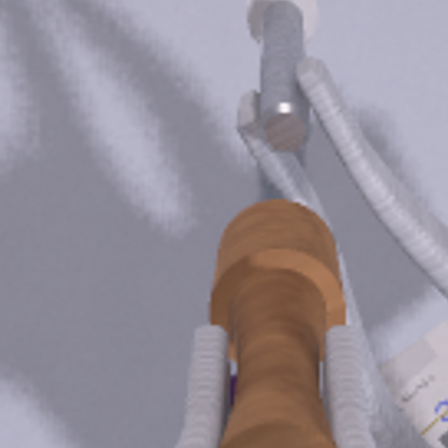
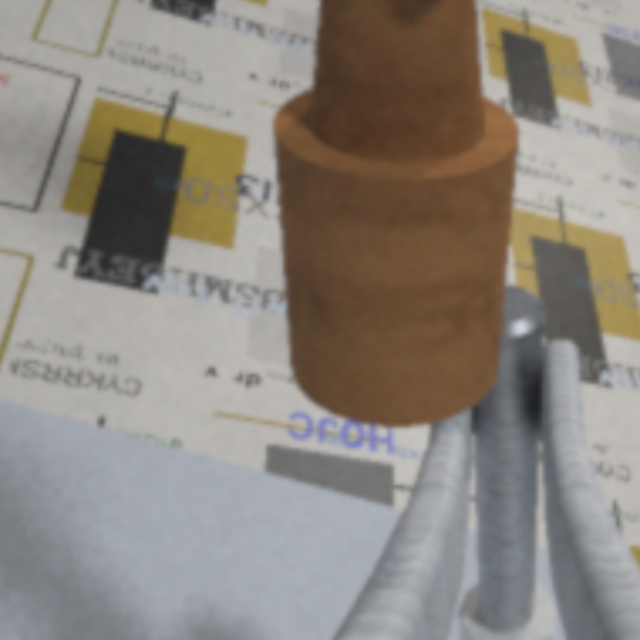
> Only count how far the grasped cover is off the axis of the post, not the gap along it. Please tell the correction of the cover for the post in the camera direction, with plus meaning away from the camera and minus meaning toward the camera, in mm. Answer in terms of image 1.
-19 mm
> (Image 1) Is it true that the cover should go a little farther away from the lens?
No
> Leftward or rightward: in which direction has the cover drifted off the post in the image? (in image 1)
Leftward
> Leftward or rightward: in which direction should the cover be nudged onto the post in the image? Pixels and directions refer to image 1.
Rightward
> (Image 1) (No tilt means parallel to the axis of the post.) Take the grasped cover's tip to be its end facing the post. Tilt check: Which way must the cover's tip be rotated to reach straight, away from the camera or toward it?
The tip must be rotated 9° toward the camera.
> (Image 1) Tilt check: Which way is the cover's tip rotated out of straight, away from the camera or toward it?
The tip is rotated 9° away from the camera.
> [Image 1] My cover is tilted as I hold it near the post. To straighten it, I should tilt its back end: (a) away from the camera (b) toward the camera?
a
